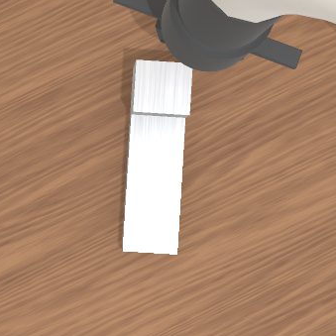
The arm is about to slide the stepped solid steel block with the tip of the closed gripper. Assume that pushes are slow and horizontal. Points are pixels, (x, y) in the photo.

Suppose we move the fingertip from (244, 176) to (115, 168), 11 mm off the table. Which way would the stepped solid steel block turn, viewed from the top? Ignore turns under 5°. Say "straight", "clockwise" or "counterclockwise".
clockwise

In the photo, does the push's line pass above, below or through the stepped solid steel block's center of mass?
Below it

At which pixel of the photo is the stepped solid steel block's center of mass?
(156, 141)

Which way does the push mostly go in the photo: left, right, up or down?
left
